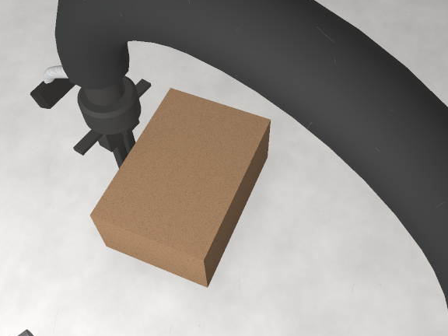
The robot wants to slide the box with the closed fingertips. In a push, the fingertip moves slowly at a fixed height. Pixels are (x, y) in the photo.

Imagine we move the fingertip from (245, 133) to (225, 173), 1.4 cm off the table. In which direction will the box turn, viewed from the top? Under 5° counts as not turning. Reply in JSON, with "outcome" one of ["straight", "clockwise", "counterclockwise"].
{"outcome": "clockwise"}
